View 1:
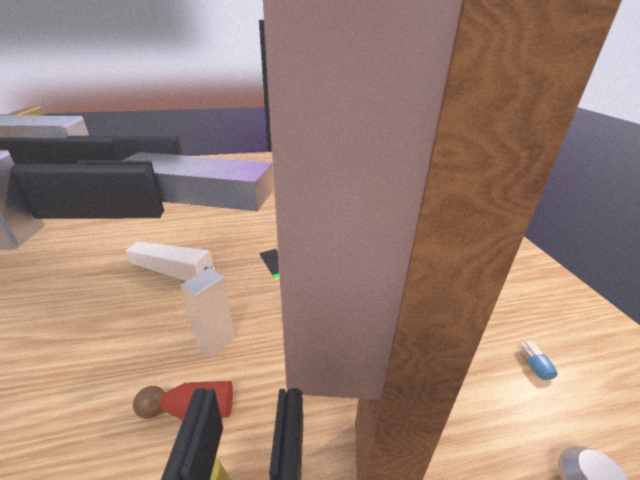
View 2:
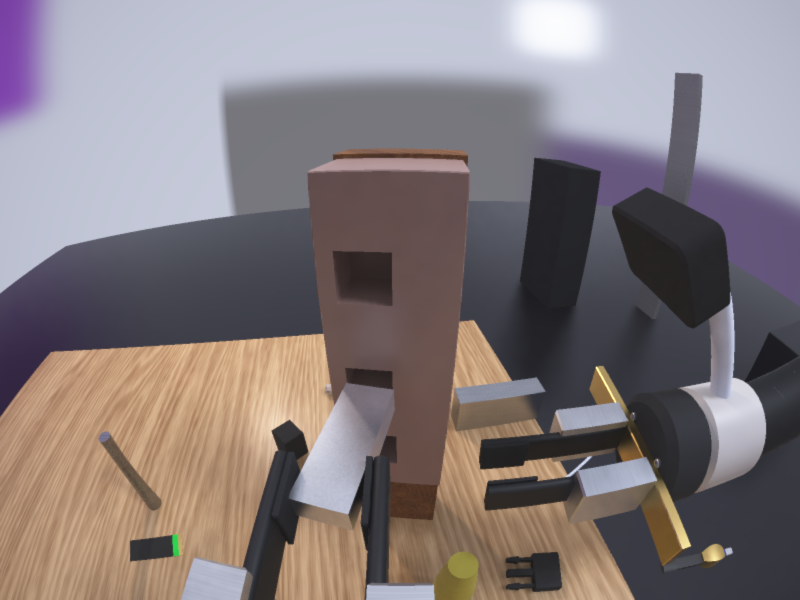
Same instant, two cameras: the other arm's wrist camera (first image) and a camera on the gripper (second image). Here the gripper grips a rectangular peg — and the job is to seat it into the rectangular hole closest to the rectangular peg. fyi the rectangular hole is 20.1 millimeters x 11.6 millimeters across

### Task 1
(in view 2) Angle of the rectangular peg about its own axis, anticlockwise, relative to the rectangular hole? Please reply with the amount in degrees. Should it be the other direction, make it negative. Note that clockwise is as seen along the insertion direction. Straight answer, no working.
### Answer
2
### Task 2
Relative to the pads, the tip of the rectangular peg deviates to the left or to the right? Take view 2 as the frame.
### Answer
right
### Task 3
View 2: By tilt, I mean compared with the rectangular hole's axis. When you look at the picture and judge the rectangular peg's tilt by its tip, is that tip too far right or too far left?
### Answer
The tip is too far right.
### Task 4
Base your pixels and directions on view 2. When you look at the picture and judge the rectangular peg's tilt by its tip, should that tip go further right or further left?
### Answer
The tip should go further left.
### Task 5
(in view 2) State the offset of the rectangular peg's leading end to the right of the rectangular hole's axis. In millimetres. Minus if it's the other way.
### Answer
2
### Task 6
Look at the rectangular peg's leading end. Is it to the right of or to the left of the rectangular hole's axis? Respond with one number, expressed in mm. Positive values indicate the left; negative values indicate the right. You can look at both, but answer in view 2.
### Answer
-2
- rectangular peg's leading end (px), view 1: [265, 186]
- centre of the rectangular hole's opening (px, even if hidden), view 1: [292, 183]
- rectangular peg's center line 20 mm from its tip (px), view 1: [214, 181]
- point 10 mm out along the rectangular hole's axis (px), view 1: [265, 182]
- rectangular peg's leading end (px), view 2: [370, 396]
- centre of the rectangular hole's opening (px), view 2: [369, 380]
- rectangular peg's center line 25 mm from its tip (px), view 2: [351, 442]
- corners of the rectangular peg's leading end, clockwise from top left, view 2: [346, 382], [393, 389], [394, 409], [349, 402]
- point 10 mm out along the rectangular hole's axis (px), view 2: [365, 396]
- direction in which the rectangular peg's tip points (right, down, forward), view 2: [0.22, -0.48, 0.85]
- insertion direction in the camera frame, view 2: [0.10, -0.49, 0.87]
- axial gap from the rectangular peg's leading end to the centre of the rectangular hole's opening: 10 mm
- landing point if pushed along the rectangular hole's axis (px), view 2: [374, 381]
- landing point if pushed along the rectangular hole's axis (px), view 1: [291, 187]
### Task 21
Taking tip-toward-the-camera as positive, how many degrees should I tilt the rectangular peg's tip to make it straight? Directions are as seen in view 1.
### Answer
-6 degrees
